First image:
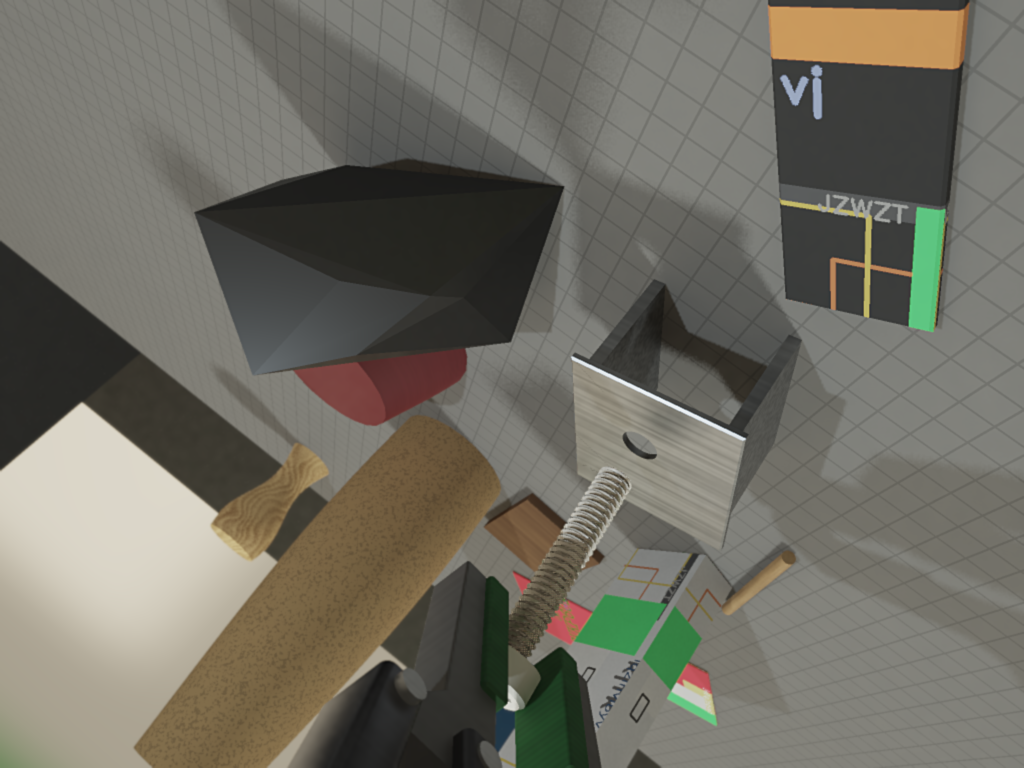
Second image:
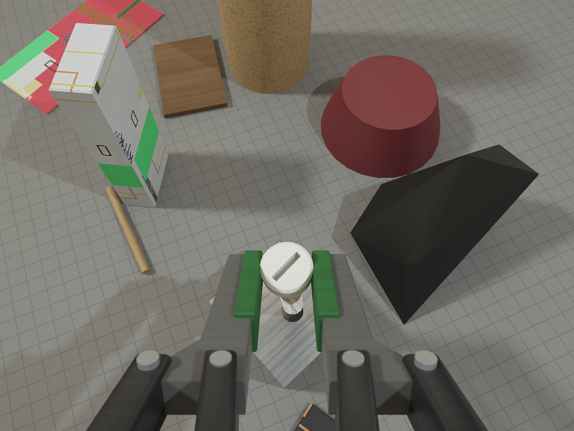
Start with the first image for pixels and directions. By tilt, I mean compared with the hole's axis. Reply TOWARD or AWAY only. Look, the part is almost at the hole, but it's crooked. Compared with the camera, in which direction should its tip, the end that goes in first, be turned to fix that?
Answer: TOWARD

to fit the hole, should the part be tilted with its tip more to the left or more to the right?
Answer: right
